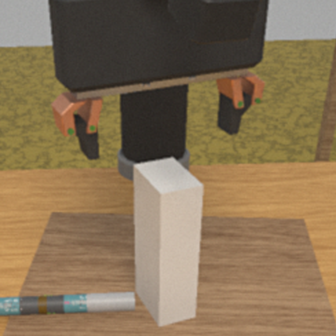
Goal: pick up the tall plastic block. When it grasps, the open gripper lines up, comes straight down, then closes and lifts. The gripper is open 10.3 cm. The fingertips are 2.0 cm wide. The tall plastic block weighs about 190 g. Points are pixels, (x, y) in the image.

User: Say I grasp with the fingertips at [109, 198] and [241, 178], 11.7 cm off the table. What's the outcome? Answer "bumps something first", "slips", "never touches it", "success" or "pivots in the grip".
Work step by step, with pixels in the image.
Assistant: Way in: clear.
The fingers overlap it by 0.6 cm from their tips.
Width at the pads: 3.4 cm
Once gripped, the pads press on it head-on.
Weight: about 190 g
Center of mass: [165, 244], 1.3 cm horizontally from the middle of where it's gripped
The pads can hold that.
Answer: success
